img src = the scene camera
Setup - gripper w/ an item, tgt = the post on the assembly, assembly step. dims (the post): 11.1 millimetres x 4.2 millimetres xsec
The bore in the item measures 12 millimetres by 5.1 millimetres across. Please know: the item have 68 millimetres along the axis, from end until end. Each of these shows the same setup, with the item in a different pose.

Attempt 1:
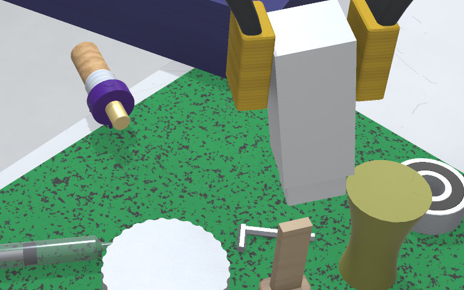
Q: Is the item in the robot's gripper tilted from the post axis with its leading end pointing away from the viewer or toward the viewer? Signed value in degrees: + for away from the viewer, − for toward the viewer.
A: +5

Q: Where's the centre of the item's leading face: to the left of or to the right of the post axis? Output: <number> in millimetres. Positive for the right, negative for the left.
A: +3.3

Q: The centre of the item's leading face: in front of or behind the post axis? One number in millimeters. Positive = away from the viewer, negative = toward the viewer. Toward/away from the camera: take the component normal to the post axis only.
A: +2.3
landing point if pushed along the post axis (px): (306, 221)
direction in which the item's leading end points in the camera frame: [0.13, 0.71, 0.70]
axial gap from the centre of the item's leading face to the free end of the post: 17.6 mm

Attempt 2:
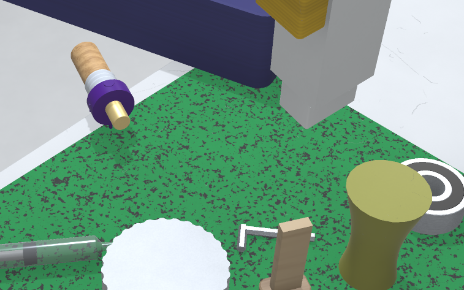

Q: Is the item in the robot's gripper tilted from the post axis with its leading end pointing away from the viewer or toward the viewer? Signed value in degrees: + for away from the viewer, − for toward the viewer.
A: +9

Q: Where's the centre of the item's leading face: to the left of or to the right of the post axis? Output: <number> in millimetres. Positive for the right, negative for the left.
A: +0.1

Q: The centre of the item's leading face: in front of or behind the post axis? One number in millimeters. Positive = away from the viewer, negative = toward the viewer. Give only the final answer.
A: -0.2
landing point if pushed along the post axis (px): (296, 225)
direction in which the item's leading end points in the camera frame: [0.01, 0.63, 0.77]
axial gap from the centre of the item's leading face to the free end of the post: 56.1 mm

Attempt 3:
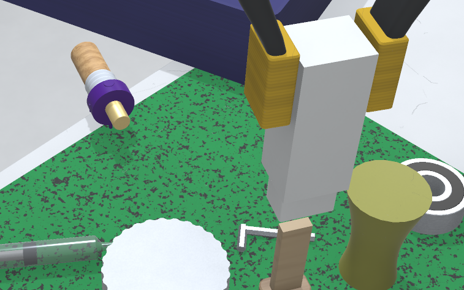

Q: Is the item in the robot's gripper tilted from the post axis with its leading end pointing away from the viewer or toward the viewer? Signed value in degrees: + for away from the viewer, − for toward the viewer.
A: 0

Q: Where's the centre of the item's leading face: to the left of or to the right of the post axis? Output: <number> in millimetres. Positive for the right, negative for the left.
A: +0.1

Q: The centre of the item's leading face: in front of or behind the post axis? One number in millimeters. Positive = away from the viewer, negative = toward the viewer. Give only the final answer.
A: -0.1
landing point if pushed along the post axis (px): (295, 224)
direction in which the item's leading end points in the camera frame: [-0.02, 0.74, 0.67]
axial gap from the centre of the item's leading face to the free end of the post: 11.0 mm

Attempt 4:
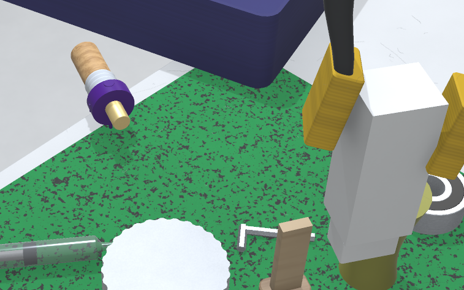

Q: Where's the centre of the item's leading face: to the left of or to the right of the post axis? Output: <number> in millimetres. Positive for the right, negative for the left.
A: +22.6

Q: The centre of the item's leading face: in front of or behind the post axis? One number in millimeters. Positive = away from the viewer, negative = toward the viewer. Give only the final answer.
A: -3.8
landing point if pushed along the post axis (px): (359, 247)
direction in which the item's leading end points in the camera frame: [-0.01, 0.75, 0.66]
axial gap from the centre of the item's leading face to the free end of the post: 1.6 mm

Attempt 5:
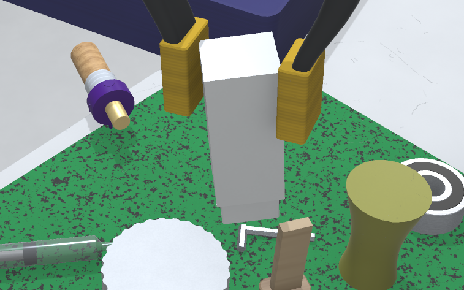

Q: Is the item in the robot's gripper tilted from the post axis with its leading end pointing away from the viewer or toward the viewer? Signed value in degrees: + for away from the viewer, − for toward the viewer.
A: +3

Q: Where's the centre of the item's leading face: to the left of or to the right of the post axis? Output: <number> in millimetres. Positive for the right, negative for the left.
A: -16.9

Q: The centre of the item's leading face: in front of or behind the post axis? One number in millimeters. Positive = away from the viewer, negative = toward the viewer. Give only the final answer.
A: +3.3
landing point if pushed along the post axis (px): (248, 210)
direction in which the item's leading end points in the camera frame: [0.10, 0.73, 0.68]
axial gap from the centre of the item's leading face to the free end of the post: 1.4 mm

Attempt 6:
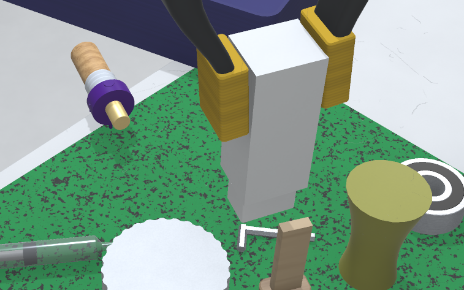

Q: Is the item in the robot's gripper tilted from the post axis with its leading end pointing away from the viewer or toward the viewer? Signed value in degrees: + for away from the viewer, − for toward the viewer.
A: +2

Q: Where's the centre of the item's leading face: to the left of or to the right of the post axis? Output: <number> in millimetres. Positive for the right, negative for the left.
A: -13.0

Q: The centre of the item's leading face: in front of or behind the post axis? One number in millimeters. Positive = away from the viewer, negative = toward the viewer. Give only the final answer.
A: +0.3
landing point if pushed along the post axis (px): (258, 218)
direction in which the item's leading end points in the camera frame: [-0.01, 0.72, 0.69]
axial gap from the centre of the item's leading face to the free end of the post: 8.0 mm

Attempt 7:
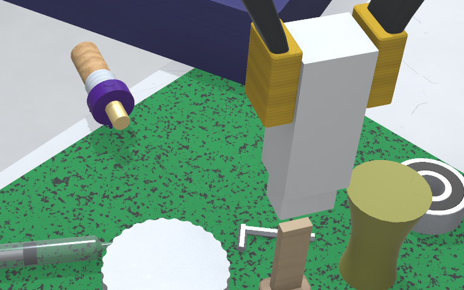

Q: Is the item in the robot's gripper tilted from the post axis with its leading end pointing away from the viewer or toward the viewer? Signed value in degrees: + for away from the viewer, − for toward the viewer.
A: 0

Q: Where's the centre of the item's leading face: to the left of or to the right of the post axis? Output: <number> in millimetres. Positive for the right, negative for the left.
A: 0.0

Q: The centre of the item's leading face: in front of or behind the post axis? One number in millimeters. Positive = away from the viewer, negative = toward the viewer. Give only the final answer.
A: 0.0
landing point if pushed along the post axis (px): (295, 224)
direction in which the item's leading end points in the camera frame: [-0.02, 0.75, 0.66]
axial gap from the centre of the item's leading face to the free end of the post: 11.9 mm

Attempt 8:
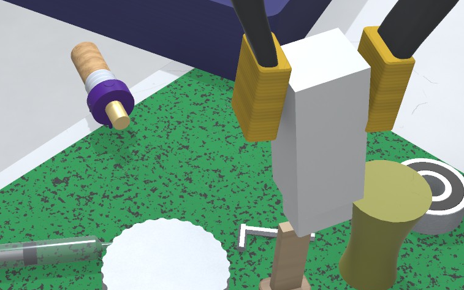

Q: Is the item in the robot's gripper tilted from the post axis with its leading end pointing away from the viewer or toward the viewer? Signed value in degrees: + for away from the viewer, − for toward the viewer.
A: +4

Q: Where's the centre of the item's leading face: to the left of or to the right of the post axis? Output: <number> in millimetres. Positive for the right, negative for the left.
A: +6.6

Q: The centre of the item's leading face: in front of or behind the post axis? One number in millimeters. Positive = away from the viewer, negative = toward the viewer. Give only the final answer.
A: -3.4
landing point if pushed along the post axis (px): (313, 235)
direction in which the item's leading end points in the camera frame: [0.11, 0.72, 0.69]
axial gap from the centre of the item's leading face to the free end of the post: 10.6 mm
